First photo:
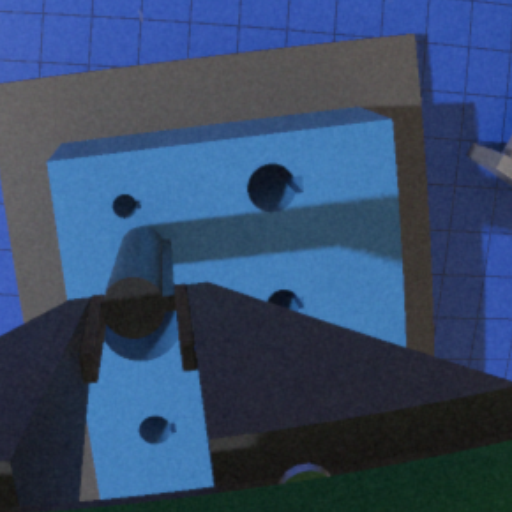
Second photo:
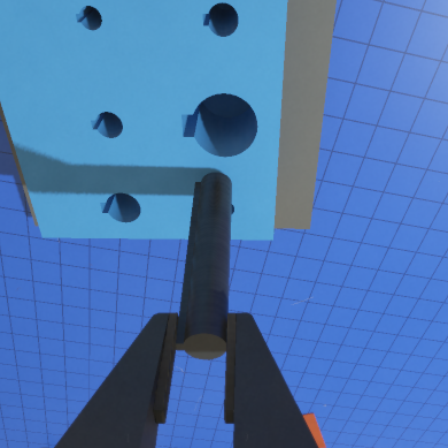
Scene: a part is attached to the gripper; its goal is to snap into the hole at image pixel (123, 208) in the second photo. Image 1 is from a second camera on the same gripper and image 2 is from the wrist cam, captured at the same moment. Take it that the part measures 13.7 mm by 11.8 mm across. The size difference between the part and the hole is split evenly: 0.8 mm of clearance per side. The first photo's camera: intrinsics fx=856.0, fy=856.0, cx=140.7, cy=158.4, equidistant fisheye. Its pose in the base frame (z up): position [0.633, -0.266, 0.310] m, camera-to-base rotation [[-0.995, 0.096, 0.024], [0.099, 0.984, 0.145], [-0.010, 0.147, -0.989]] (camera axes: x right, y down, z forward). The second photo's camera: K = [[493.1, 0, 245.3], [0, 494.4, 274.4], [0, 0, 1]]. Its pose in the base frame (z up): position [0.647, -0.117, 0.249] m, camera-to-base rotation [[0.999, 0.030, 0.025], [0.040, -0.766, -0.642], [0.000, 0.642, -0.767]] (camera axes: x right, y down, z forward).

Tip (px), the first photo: (142, 247)
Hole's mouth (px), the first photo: (271, 187)
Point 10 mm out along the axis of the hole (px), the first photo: (277, 194)
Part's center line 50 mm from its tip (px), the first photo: (137, 283)
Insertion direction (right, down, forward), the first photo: [0.01, -0.15, 0.99]
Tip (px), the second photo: (216, 185)
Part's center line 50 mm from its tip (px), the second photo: (209, 283)
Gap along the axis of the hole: 1.9 mm
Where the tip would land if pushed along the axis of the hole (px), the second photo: (216, 182)
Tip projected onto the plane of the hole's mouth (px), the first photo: (142, 246)
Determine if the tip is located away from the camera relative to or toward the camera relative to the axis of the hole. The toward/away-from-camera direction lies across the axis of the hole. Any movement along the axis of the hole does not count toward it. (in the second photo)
Toward
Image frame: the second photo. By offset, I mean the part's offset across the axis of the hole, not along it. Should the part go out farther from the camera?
Yes
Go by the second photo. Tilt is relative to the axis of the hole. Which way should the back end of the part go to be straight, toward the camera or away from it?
Toward the camera, by 5°.
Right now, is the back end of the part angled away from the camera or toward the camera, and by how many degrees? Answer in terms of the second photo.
Away from the camera, 5 degrees
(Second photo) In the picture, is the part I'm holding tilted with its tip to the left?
Yes
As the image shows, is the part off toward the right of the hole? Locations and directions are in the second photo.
Yes
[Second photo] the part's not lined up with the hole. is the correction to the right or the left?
to the left
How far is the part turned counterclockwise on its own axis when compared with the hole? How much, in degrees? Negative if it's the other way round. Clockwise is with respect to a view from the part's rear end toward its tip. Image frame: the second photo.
1
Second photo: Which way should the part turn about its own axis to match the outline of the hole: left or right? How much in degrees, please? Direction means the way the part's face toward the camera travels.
Right, 1 degree
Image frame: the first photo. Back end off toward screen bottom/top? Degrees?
Toward screen top, 6°
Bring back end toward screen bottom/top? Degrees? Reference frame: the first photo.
Toward screen bottom, 6°
